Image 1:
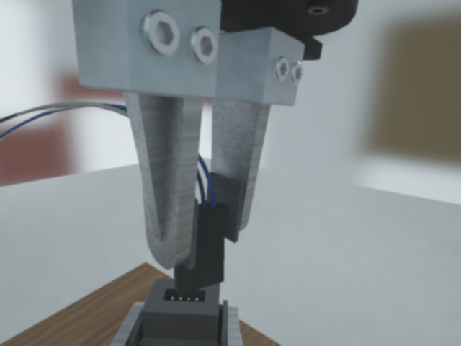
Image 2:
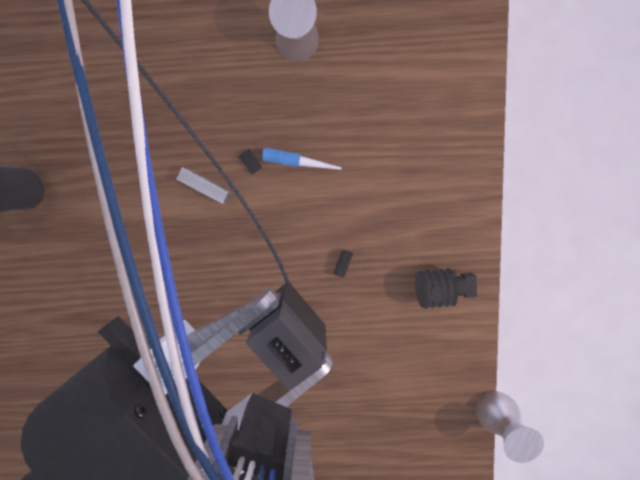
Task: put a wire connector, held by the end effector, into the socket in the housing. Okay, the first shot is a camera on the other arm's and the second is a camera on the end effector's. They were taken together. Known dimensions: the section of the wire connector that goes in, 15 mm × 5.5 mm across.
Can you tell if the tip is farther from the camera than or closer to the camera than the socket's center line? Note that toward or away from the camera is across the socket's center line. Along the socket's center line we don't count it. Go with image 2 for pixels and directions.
farther
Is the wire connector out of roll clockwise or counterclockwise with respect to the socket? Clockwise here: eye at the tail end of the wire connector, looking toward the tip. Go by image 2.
counterclockwise
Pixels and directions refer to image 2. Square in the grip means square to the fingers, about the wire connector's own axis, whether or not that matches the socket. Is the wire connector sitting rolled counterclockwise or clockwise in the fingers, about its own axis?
clockwise
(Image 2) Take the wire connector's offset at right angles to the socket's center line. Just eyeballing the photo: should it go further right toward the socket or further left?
It should go further right.
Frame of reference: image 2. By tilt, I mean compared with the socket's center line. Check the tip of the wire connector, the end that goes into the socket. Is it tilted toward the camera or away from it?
Away from it
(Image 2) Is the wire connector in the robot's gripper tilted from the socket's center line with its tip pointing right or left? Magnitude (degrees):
left, 1 degree
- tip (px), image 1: x=199, y=283
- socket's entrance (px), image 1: x=184, y=295
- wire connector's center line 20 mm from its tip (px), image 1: x=199, y=223
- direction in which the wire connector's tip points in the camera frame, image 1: [-0.02, 0.98, 0.19]
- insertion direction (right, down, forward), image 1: [-0.06, 0.97, 0.25]
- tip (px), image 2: x=269, y=407
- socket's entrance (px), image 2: x=284, y=355
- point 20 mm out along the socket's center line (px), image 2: x=277, y=388
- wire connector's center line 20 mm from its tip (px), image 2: x=260, y=451
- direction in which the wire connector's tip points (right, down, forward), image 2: [-0.03, -0.11, 0.99]
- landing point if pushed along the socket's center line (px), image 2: x=274, y=382
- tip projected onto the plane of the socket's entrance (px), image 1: x=198, y=319
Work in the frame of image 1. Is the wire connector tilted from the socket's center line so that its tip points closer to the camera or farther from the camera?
closer
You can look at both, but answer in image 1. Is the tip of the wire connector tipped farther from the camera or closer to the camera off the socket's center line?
closer
